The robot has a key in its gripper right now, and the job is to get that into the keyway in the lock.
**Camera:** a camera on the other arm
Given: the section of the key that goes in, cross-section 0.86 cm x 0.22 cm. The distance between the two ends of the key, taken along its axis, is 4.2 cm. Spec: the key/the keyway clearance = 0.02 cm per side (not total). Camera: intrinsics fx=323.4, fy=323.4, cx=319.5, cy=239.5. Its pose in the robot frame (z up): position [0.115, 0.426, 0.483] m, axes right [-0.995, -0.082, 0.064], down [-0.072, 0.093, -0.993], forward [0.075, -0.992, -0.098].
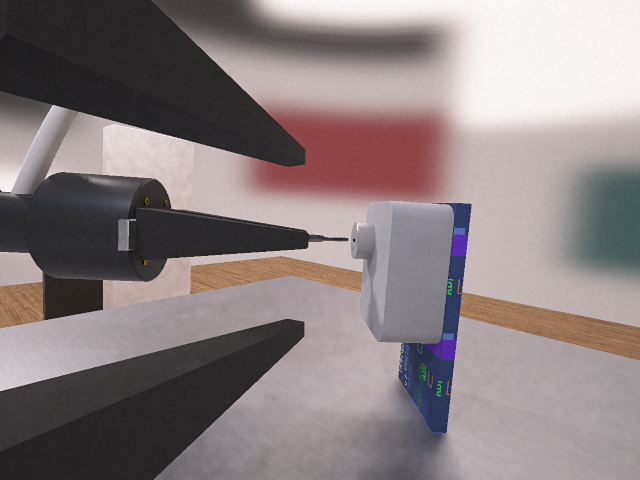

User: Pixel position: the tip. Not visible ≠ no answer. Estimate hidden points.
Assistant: [348, 239]

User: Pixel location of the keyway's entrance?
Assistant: [354, 240]

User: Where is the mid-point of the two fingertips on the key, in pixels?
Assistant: [307, 238]

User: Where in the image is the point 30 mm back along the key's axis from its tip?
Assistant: [309, 238]

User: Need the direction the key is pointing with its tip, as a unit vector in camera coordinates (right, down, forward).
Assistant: [1.00, 0.03, 0.08]

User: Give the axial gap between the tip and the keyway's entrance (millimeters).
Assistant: 3.6 mm

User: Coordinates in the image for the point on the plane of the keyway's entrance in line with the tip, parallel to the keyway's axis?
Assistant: [352, 239]

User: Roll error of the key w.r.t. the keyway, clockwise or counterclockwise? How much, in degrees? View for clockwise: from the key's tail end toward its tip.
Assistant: Can't tell exactly from this view: somewhere between 20° clockwise and 22° counterclockwise. A closer look or another angle would help.

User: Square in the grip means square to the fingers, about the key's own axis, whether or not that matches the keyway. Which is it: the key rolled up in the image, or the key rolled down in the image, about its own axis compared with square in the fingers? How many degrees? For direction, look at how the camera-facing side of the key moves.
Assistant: Can't tell exactly from this view: somewhere between 31° up and 11° down. I'd look again from closer, or from another side.

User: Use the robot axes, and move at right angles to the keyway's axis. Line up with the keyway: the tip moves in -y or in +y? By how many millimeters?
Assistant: Unclear from this view: somewhere between 6.0 mm -y and 9.0 mm +y. I'd look again from closer, or from another side.

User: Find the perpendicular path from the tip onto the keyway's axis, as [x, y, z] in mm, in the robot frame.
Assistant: [-0.9, 5.4, 0.2]

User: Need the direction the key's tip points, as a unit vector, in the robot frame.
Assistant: [-0.99, -0.16, 0.03]

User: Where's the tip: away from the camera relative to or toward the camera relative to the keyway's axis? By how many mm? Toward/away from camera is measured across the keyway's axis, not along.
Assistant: Unclear from this view: somewhere between 3.0 mm away and 19.0 mm away. I'd look again from closer, or from another side.
